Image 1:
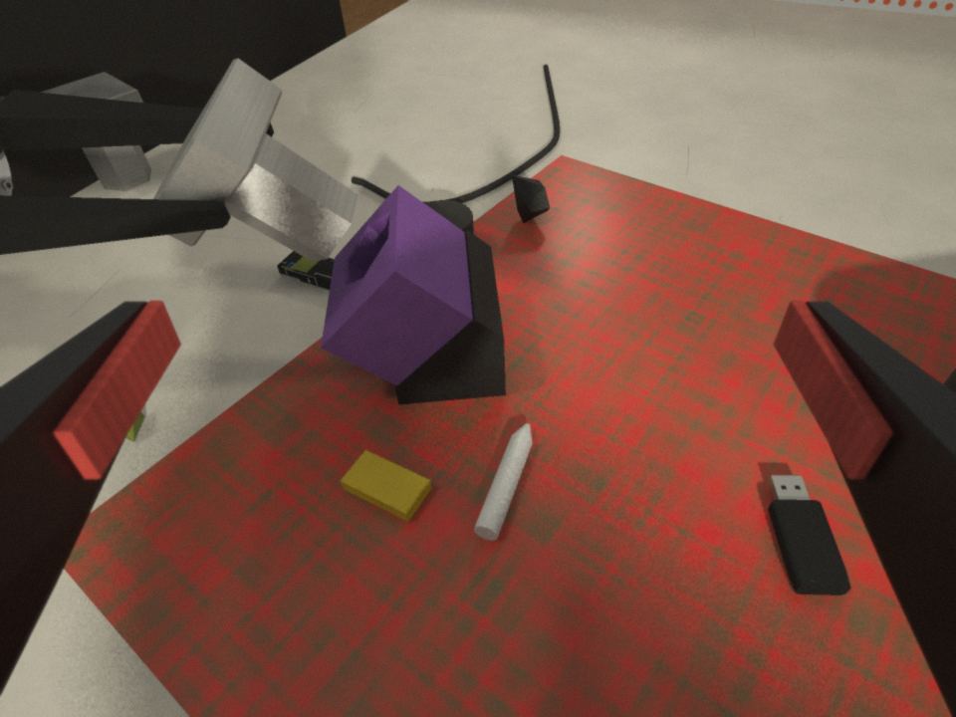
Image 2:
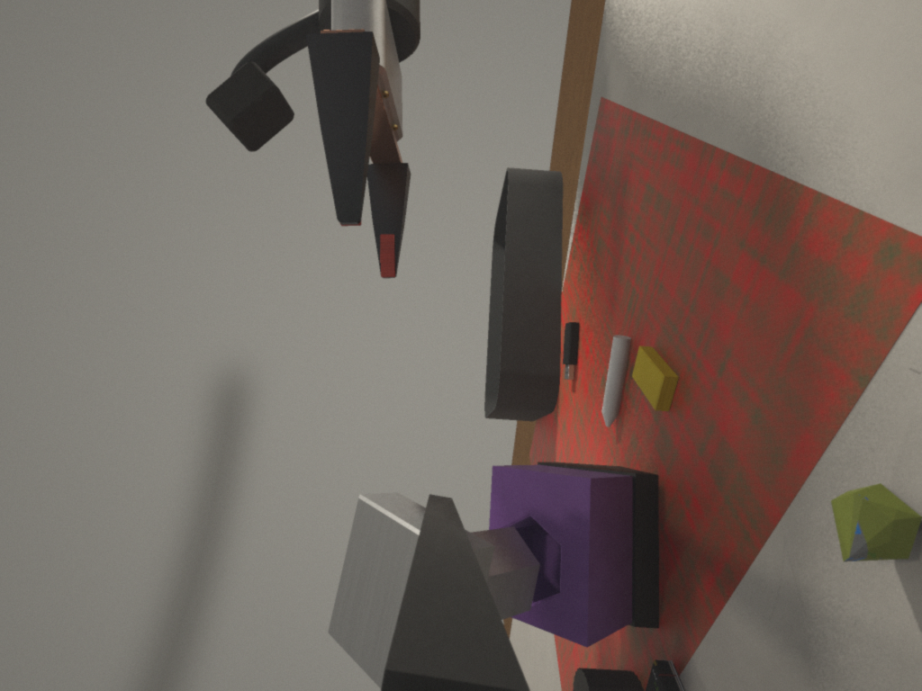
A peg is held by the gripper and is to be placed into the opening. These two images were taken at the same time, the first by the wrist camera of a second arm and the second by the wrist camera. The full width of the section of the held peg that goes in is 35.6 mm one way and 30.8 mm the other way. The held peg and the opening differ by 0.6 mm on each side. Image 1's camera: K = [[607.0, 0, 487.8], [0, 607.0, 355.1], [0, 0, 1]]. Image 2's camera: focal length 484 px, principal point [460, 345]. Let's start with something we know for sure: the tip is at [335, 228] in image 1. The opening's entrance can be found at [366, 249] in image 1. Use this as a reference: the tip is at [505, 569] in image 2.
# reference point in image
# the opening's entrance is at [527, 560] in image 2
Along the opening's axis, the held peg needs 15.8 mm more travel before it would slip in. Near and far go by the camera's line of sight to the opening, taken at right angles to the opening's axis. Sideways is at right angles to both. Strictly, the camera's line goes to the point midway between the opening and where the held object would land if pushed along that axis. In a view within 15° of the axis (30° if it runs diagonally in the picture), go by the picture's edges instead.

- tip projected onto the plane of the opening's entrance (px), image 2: [527, 563]

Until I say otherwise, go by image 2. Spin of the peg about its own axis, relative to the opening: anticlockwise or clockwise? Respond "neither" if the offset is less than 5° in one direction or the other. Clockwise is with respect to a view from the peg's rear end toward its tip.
clockwise
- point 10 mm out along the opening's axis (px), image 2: [513, 563]
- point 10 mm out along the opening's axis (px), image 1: [346, 237]
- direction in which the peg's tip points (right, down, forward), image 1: [0.73, 0.42, 0.54]
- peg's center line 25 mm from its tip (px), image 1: [281, 196]

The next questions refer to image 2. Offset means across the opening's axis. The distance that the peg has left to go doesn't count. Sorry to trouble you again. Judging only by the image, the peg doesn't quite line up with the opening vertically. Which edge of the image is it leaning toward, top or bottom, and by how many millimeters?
Bottom, 1.3 mm

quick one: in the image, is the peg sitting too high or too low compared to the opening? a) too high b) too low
b

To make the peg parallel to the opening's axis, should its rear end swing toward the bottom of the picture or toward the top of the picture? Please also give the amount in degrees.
1° down

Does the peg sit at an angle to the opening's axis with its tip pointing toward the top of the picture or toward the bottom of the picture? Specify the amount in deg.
1° down

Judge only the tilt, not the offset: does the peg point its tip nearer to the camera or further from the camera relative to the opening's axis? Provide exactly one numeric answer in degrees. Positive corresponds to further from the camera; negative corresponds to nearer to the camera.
1
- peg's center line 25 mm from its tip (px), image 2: [463, 579]
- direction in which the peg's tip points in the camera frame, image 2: [0.68, 0.19, 0.71]
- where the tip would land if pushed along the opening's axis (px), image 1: [366, 248]
